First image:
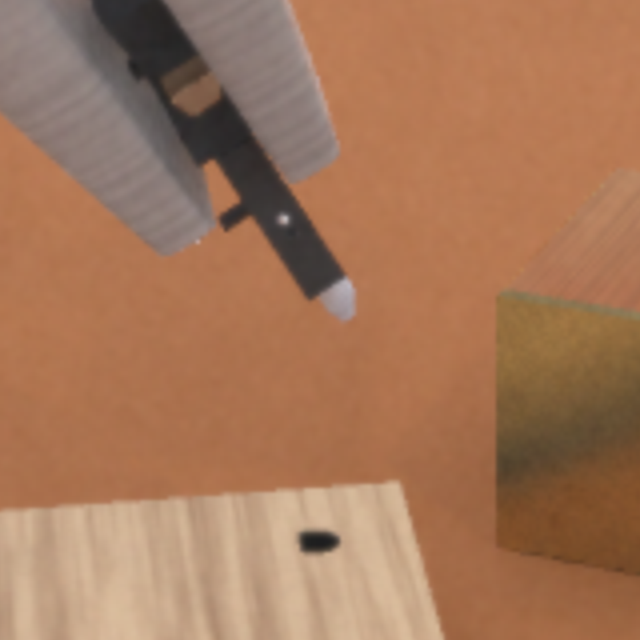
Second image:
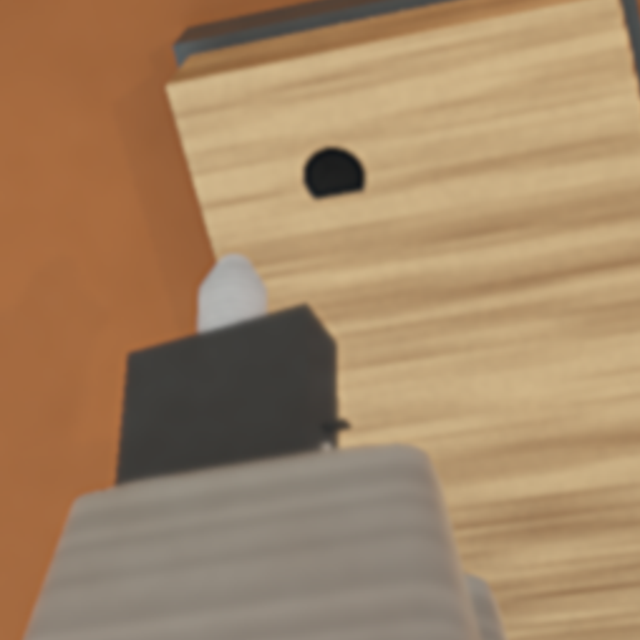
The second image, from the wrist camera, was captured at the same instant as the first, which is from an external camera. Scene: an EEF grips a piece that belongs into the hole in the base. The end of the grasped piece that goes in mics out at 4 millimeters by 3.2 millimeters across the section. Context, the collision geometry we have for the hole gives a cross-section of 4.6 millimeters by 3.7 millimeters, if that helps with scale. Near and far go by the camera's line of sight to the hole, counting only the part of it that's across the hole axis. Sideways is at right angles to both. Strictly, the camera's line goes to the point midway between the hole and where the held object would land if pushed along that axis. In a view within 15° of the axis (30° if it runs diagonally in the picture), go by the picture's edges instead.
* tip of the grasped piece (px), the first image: (346, 315)
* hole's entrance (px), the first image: (315, 541)
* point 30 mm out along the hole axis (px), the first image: (305, 254)
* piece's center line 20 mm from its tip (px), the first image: (235, 147)
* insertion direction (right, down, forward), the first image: [-0.02, 0.87, 0.50]
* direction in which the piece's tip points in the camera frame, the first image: [0.44, 0.71, 0.55]
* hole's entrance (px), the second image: (334, 176)
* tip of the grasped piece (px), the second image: (234, 263)
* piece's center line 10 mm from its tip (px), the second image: (229, 407)
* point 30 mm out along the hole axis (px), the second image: (257, 372)
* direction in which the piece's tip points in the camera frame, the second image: [0.00, -0.69, 0.73]
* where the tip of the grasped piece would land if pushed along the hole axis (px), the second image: (296, 135)
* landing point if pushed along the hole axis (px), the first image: (351, 528)
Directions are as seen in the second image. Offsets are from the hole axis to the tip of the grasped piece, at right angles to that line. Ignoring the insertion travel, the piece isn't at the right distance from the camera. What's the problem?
It's too close to the camera.
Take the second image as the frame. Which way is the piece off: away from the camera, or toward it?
toward
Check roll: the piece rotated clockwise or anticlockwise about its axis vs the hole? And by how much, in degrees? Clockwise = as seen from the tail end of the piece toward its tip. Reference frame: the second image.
8° anticlockwise
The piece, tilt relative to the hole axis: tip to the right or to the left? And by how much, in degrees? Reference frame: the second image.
18° left
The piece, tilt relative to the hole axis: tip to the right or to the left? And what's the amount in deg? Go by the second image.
18° left
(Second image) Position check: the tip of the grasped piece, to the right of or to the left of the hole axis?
left
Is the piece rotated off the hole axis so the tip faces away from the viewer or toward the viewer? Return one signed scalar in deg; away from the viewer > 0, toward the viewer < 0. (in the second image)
-23
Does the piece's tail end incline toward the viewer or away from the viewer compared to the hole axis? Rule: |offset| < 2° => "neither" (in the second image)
away
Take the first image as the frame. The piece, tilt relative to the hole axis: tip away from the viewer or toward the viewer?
away
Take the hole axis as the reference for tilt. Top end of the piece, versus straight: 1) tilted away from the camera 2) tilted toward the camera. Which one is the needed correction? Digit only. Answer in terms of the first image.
1
